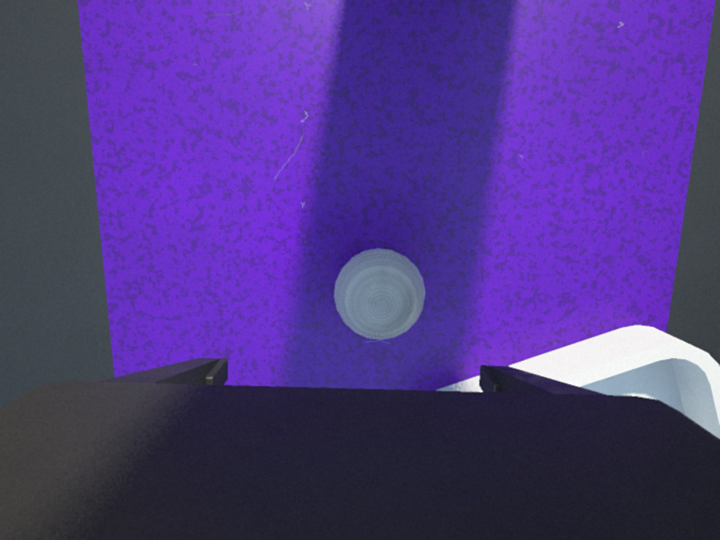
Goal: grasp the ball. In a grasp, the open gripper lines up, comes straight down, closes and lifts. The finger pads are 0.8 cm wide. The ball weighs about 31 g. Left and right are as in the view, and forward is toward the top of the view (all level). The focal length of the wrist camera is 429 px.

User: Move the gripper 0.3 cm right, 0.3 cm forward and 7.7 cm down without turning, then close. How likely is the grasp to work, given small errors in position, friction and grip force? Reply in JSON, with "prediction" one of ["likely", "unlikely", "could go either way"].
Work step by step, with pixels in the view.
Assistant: Open fingertips: (278, 302) and (444, 307)
Their height above the table: 2.2 cm
Way in: clear.
The fingers overlap it by 2.4 cm from their tips.
Width at the pads: 4.4 cm
Once gripped, the pads press on it about 10° from head-on.
Weight: about 31 g
Center of mass: (379, 293), 0.7 cm horizontally from the middle of where it's gripped
The pads can hold that.
Answer: {"prediction": "likely"}
